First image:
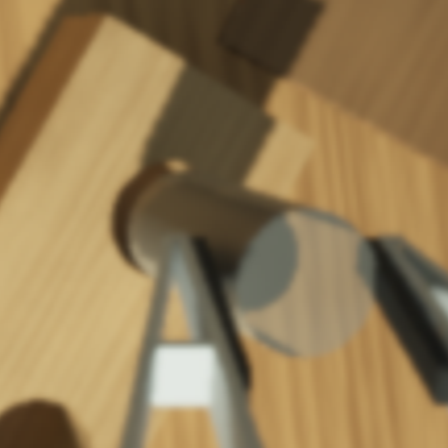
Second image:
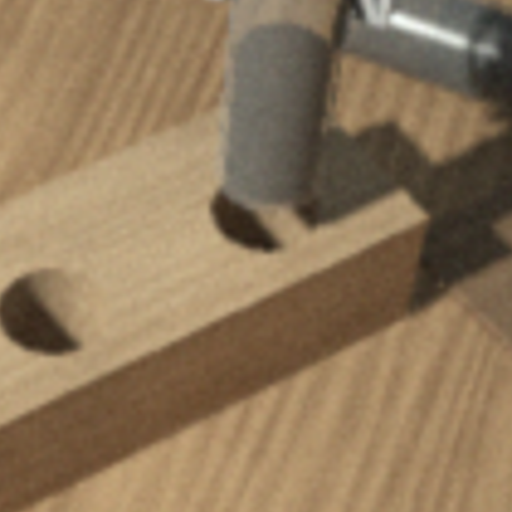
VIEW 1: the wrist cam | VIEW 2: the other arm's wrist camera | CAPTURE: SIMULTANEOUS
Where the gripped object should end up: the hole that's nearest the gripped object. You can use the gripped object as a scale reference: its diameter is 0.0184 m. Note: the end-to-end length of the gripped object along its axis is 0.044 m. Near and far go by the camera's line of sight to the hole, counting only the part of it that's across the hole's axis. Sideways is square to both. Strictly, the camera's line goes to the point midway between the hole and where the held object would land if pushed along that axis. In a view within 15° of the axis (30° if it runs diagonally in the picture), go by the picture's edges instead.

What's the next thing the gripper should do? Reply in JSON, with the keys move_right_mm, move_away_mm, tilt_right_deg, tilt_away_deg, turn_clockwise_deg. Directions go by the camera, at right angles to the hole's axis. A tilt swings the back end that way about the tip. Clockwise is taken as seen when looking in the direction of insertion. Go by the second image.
{"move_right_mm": 0.0, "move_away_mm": 0.0, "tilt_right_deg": 0, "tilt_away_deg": 0, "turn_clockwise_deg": 0}
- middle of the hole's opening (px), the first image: [167, 220]
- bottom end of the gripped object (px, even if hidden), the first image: [183, 228]
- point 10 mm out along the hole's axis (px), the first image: [188, 230]
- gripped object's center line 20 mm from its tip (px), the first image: [232, 249]
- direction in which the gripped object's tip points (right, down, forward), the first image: [-0.20, -0.05, 0.98]
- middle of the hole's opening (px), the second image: [265, 211]
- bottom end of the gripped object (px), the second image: [269, 177]
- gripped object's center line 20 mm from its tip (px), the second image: [281, 82]
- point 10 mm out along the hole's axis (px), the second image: [270, 167]
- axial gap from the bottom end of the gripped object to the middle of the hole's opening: 7.7 mm
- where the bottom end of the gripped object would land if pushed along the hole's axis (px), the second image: [265, 211]
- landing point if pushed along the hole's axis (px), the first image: [167, 220]
